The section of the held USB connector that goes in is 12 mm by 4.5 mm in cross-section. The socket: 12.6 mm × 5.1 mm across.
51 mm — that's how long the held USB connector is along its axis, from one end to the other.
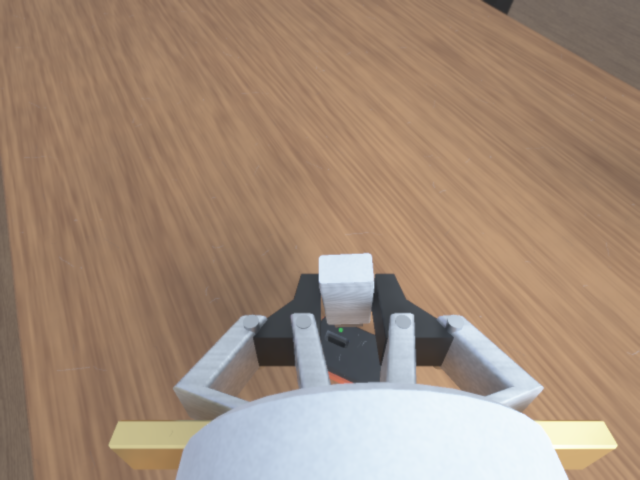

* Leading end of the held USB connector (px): [348, 321]
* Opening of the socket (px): [336, 339]
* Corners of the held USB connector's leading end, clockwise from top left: [334, 317], [362, 316], [363, 326], [334, 327]
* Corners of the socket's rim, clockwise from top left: [327, 330], [350, 340], [346, 349], [323, 339]
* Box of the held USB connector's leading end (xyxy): [334, 316, 363, 327]
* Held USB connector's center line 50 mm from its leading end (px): [345, 269]
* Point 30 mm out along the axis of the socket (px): [340, 323]
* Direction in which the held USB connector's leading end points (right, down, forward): [0.09, 0.53, 0.84]

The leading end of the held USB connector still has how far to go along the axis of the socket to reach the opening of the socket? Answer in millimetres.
Can't tell exactly when looking along the axis: probably 28 to 48 mm. A side view would help.
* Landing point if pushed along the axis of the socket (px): [343, 339]

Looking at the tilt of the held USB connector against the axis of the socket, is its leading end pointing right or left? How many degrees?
Right, 5 degrees

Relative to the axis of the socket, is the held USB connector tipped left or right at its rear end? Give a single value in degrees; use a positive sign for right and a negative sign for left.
-5

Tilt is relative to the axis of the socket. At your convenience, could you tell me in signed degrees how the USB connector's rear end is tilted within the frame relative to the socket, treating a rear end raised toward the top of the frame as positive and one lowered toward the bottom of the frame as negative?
+2°

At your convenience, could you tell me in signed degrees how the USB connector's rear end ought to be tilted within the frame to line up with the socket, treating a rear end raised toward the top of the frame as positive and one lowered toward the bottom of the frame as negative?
-2°

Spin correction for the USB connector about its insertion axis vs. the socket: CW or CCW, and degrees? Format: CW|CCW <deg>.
CW 24

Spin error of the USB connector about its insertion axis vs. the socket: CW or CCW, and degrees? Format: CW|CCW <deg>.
CCW 24

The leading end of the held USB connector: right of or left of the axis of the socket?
Right

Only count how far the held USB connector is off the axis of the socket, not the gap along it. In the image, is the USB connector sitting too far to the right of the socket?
Yes
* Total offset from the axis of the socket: 3.6 mm
